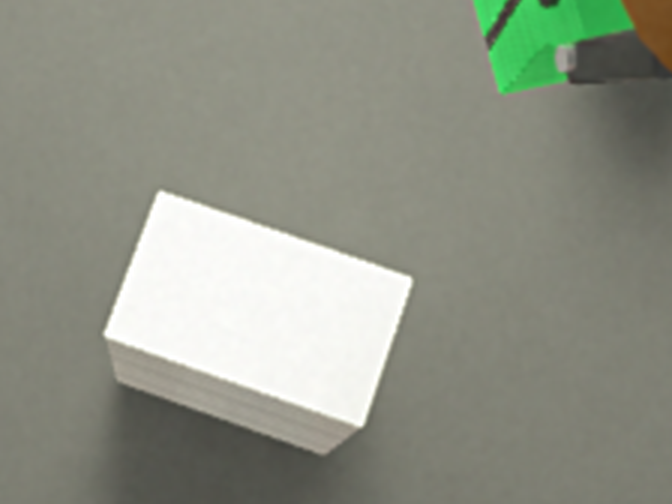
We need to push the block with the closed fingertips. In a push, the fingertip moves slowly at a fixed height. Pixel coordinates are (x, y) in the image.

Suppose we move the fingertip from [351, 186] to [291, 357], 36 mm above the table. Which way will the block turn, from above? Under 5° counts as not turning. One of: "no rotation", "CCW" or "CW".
CW
